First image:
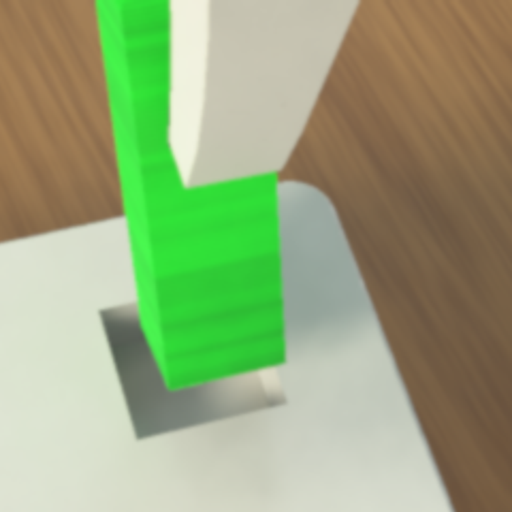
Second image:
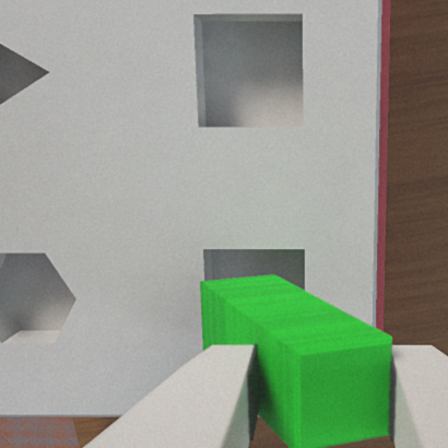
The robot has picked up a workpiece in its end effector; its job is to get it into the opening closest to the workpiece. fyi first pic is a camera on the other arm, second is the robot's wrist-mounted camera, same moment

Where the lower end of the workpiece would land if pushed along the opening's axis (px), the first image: (211, 371)
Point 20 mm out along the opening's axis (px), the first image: (192, 283)
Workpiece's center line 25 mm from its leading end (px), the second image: (276, 344)
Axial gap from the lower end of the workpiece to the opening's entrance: 0.007 m

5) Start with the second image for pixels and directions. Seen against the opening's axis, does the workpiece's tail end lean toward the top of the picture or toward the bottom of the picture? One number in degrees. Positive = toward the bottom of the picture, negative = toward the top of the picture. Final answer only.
1
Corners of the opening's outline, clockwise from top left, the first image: (98, 310), (243, 276), (287, 403), (136, 440)
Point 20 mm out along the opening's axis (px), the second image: (247, 319)
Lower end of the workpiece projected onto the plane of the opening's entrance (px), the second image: (241, 307)
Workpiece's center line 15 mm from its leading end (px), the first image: (203, 261)
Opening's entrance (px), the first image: (191, 356)
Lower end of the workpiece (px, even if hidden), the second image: (238, 314)

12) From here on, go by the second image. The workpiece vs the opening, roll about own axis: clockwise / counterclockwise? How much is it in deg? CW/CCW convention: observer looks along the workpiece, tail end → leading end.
0°
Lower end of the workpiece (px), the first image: (212, 347)
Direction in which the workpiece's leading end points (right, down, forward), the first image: [0.08, 0.74, 0.67]
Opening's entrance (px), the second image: (255, 298)

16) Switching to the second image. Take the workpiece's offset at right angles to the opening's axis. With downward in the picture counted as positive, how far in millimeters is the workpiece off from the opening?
+2 mm

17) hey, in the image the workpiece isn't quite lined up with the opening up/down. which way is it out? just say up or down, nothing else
down

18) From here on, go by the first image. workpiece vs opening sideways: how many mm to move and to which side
3 mm, left

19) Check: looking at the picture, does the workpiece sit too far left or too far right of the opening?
Too far right

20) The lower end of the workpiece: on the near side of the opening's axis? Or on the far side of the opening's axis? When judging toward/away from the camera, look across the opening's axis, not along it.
Near side

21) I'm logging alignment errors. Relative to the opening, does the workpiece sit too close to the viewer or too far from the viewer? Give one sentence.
It sits too close to the viewer.
